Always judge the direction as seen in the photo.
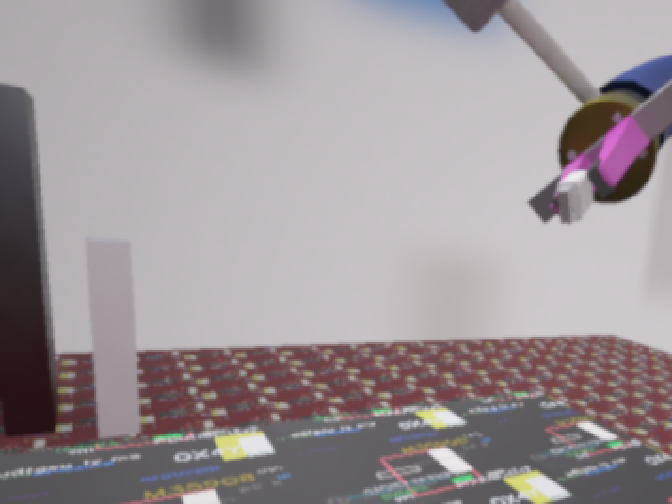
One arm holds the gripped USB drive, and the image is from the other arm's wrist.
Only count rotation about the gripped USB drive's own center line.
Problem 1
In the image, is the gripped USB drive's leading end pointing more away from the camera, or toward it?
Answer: Toward
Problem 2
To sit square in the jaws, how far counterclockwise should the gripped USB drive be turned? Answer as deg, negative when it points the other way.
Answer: 31
